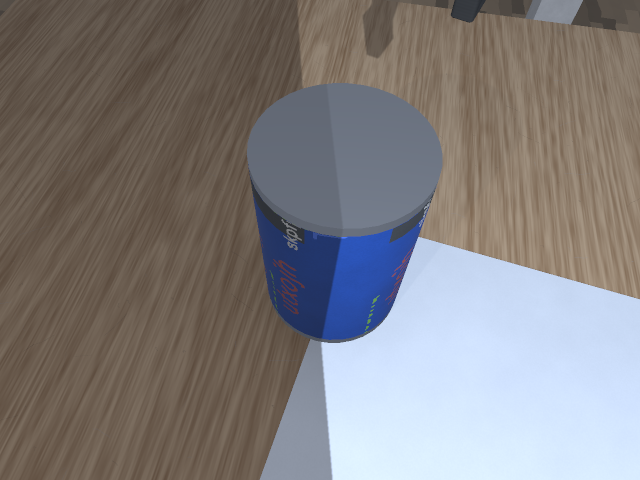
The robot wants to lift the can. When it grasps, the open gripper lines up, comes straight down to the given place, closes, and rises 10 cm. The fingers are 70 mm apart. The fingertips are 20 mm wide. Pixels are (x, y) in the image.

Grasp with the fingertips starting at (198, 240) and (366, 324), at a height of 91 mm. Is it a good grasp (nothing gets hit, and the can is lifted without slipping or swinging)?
No
